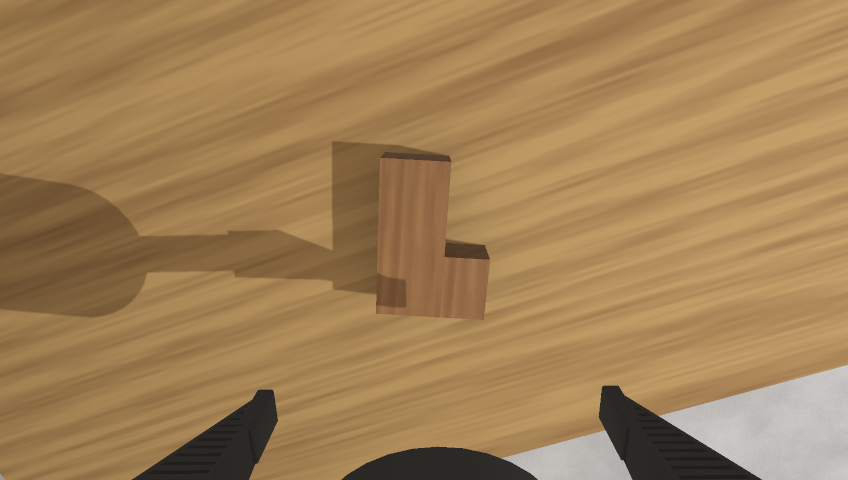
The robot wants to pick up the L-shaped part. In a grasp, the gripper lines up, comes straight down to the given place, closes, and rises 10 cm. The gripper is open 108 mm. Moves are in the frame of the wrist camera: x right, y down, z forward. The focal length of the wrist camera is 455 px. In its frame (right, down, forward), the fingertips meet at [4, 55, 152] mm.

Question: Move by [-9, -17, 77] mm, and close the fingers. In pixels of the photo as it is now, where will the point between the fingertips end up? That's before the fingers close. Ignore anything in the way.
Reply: [414, 314]

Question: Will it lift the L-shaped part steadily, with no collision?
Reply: No

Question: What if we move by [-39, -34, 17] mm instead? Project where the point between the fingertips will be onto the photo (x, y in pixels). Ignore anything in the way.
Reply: [330, 294]

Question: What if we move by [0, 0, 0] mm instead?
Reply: [436, 403]

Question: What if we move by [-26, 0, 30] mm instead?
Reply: [370, 376]
